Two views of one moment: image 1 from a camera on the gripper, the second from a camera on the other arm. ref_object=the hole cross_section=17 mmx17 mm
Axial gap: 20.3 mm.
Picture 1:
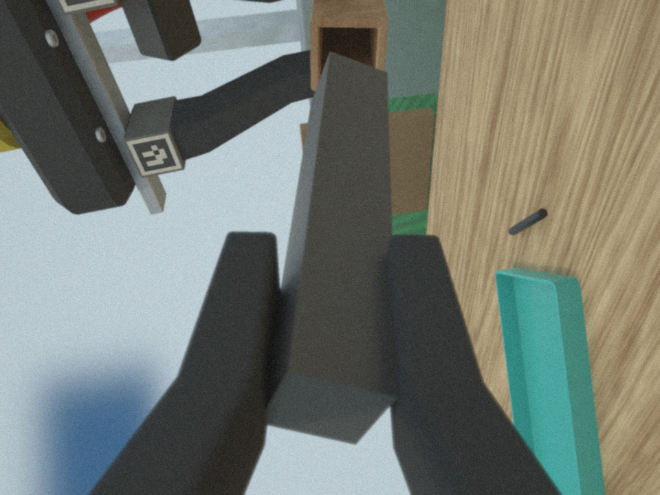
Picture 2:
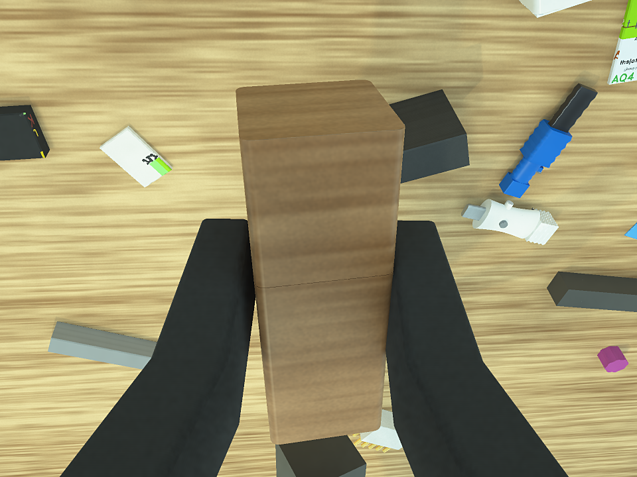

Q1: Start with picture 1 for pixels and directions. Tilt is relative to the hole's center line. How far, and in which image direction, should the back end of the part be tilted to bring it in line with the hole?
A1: 3° to the right

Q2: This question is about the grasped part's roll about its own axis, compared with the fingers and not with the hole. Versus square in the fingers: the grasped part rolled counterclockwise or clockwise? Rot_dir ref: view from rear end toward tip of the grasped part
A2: Clockwise

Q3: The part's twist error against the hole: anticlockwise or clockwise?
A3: The twist error is clockwise.

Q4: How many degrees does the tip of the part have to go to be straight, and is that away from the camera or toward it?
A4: 2°, away from the camera

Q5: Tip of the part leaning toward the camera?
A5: Yes
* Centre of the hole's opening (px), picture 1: (348, 56)
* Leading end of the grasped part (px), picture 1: (348, 88)
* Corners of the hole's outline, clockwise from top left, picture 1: (319, 27), (378, 28), (374, 83), (319, 83)
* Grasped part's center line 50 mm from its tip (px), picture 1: (339, 207)
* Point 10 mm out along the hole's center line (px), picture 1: (348, 71)
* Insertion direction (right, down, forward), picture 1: [0.02, -0.67, 0.74]
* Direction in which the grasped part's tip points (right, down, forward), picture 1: [0.06, -0.70, 0.71]
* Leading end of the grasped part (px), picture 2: (319, 450)
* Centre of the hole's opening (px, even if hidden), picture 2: (318, 393)
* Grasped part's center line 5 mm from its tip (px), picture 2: (319, 463)
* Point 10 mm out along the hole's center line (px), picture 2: (319, 422)
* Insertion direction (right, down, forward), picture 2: [-0.01, -0.83, -0.56]
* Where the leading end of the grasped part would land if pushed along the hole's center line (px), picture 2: (318, 393)
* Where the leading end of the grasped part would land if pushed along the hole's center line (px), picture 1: (347, 56)
